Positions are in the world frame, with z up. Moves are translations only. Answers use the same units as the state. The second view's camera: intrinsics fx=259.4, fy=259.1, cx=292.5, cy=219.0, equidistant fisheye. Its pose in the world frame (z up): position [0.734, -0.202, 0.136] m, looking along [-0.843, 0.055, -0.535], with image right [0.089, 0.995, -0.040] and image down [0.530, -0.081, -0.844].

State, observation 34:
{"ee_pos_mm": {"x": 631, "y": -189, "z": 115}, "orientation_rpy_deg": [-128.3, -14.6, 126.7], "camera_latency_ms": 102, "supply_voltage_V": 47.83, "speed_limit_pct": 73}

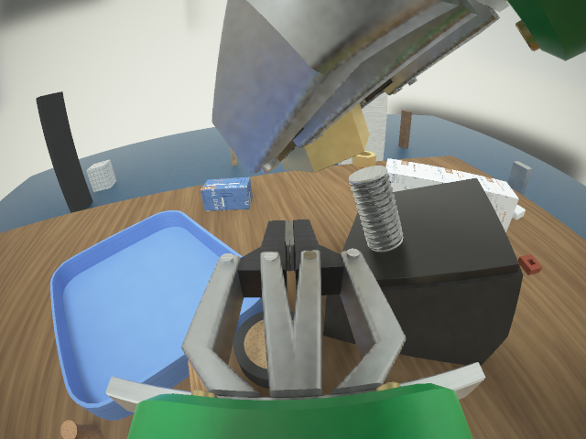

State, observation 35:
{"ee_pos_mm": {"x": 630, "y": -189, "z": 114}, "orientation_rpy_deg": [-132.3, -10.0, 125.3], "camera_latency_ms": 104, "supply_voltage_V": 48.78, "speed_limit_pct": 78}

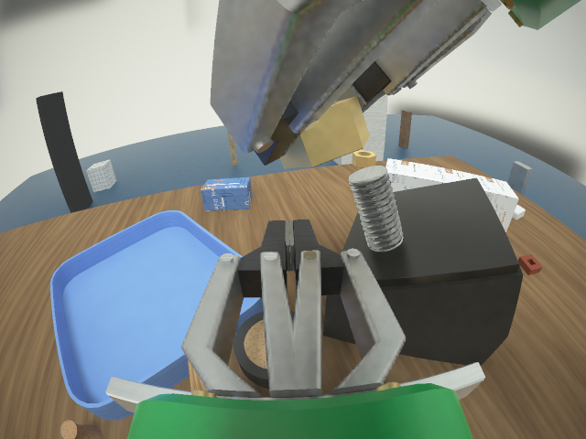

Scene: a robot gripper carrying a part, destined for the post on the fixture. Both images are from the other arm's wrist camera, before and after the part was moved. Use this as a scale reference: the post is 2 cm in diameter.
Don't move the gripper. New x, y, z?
{"x": 630, "y": -189, "z": 114}
